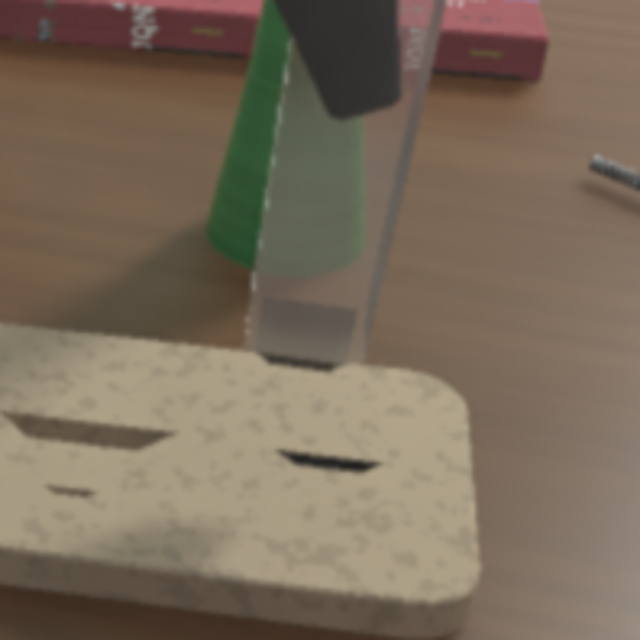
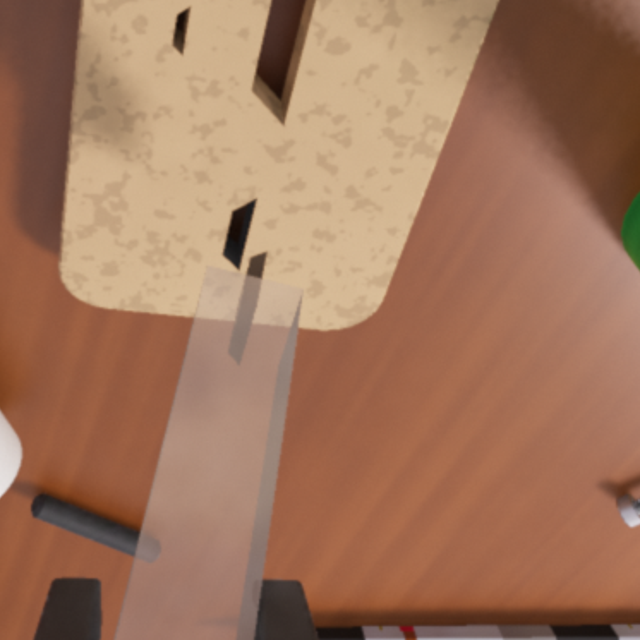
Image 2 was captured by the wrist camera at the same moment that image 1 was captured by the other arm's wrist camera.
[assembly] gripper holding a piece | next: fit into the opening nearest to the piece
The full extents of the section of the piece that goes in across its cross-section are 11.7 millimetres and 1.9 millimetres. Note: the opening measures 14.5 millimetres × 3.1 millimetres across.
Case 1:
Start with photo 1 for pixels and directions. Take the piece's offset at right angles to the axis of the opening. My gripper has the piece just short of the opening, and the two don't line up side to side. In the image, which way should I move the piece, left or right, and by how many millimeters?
Right, 5.6 mm
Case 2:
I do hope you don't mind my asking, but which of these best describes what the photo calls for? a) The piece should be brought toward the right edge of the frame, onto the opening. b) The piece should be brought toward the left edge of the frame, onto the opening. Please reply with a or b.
a
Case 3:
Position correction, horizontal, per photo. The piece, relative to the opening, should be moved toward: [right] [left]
Right
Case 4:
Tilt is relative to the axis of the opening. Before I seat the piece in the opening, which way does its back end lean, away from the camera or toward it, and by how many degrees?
Toward the camera, by 10.4 degrees.
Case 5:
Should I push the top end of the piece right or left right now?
Left
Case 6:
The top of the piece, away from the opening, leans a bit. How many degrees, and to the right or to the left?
2.2° to the right
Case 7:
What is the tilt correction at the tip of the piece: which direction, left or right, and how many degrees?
Right, 2.2°
